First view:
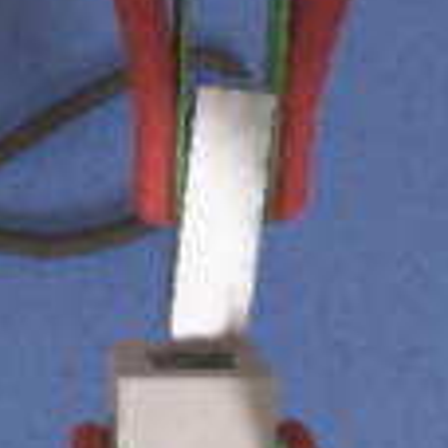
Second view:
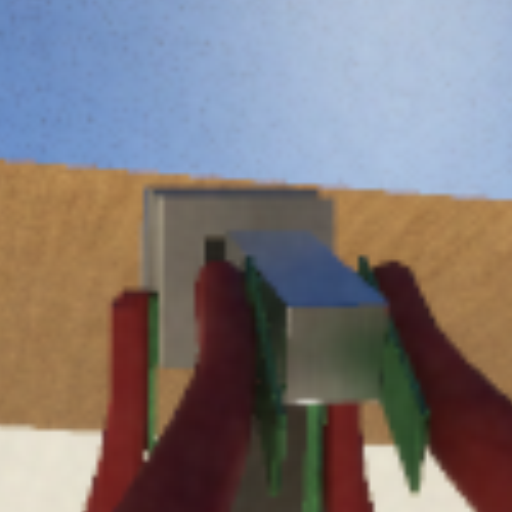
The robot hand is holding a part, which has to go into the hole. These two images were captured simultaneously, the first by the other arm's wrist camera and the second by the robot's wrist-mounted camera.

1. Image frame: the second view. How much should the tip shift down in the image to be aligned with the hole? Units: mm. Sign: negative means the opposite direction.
2.1
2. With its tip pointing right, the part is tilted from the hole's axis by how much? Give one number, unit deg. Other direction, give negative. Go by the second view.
-3
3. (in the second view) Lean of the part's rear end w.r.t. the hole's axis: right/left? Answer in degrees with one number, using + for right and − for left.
3
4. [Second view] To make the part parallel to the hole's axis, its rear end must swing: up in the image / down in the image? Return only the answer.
Up
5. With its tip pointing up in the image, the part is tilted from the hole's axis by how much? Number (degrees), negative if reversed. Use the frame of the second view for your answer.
10
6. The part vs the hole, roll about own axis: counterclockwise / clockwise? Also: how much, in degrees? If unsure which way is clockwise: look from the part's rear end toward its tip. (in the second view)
0°
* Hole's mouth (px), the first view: (189, 357)
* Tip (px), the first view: (200, 339)
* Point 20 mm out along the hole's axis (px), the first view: (193, 237)
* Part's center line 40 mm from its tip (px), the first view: (228, 102)
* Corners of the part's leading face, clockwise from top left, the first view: (161, 324), (228, 327), (241, 356), (169, 352)
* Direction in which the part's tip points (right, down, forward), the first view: [-0.06, 0.92, 0.38]
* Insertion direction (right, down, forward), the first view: [0.00, 0.97, 0.22]
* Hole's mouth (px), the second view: (249, 283)
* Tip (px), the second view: (265, 269)
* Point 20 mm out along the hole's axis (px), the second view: (266, 294)
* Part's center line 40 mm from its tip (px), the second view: (329, 346)
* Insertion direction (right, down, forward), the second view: [-0.01, 0.07, 1.00]
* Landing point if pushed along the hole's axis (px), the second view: (262, 268)
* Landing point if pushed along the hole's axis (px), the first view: (199, 354)
